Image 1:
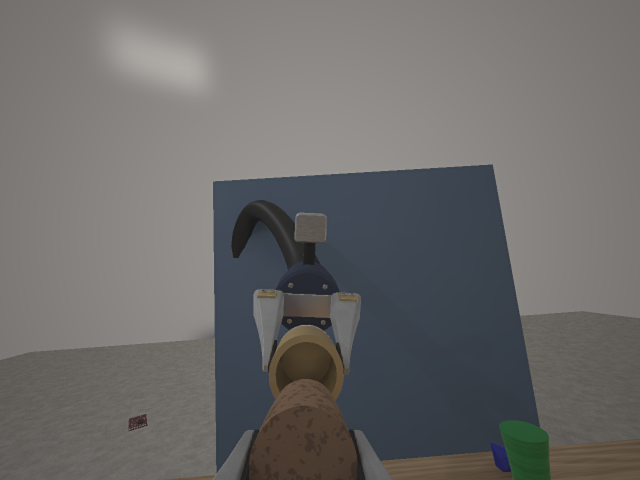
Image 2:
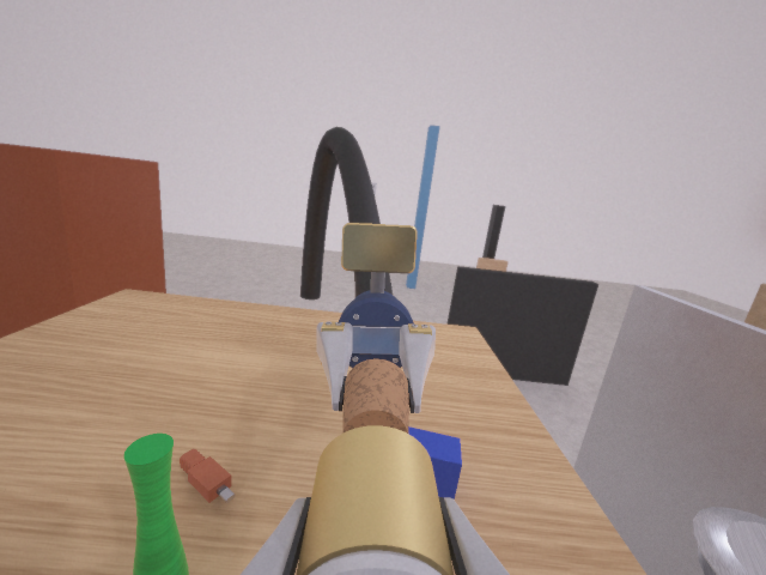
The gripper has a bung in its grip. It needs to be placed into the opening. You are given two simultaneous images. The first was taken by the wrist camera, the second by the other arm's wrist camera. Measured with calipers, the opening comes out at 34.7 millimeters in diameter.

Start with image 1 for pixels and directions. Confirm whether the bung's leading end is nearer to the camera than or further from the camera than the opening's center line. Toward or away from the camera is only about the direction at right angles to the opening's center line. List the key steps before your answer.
Image 1: leading end at (305, 413), opening at (306, 374)
Image 2: leading end at (375, 437), opening at (375, 472)
Let g be the gap along the axis, d the offset away from image 1's camera, and s the offset to the right in image 1
s ≈ -0.8 mm
In image 1 it looks 16.2 mm out along the axis: 0.28 g + 0.96 d + 0.01 s = 16.2
In image 2 it looks 13.9 mm out along the axis: 0.74 g - 0.67 d + 0.04 s = 13.9
Solving: g = 27.0 mm, d = 9.0 mm
Final answer: Further
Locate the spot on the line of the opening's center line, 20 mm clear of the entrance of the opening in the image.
(306, 386)
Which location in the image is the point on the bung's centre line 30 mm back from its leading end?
(303, 451)
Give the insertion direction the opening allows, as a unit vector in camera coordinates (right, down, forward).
[-0.03, 0.19, 0.98]
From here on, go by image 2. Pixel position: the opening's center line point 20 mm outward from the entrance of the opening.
(375, 432)
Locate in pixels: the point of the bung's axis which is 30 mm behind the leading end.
(376, 395)
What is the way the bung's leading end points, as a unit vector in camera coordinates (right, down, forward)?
[-0.02, 0.30, -0.95]
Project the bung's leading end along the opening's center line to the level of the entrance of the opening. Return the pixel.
(375, 491)
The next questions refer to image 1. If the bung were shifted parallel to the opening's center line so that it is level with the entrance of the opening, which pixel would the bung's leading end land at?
(305, 392)
